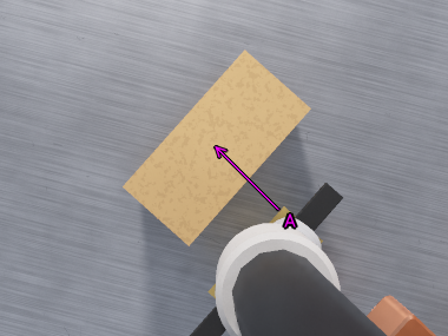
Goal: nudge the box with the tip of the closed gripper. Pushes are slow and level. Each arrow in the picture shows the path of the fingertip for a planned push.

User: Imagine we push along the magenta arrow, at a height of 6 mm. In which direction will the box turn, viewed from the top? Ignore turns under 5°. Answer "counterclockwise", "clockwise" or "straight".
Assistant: straight
